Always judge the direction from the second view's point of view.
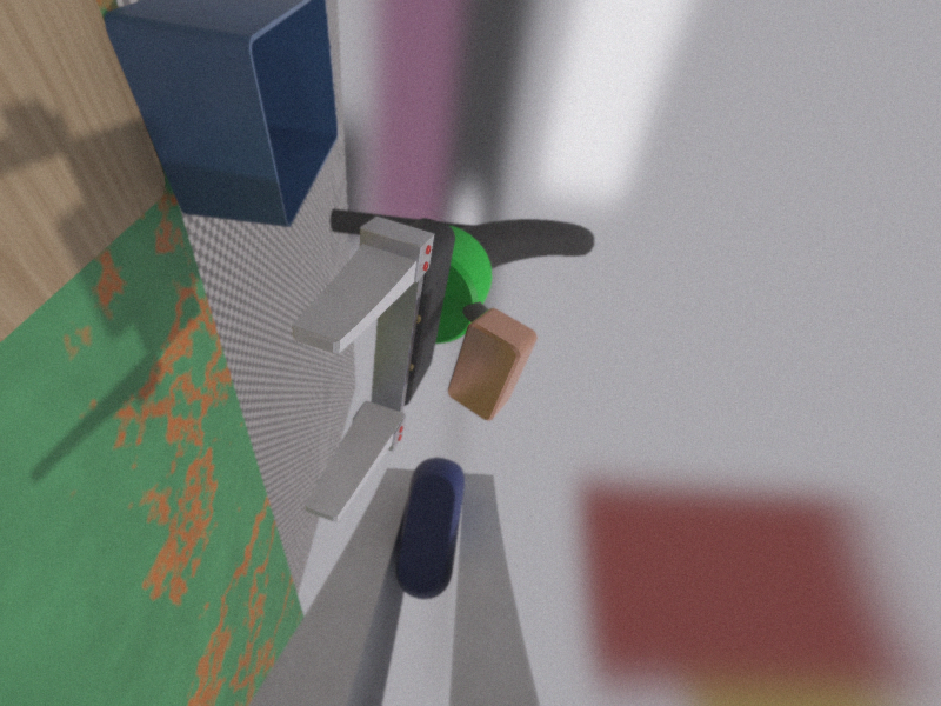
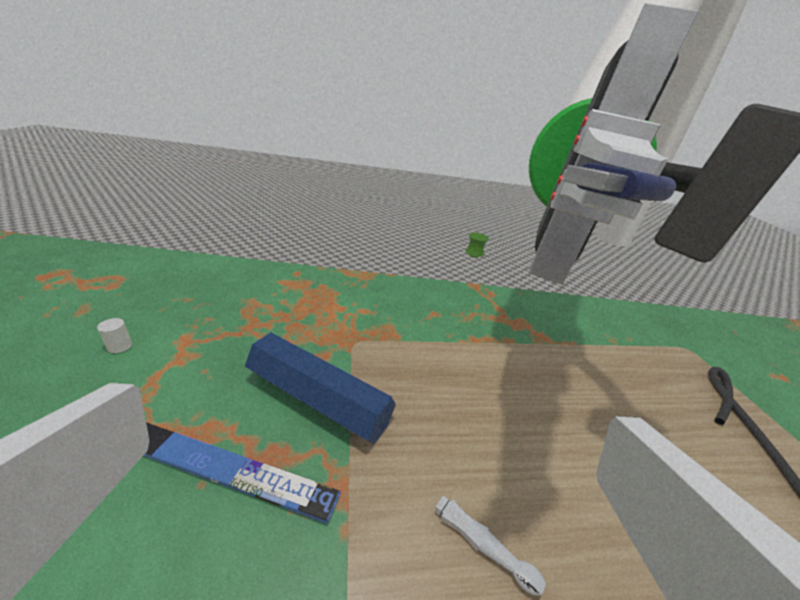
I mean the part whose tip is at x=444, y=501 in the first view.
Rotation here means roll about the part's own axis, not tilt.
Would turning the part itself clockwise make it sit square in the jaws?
yes
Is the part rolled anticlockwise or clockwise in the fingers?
anticlockwise
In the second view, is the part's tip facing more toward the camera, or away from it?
toward
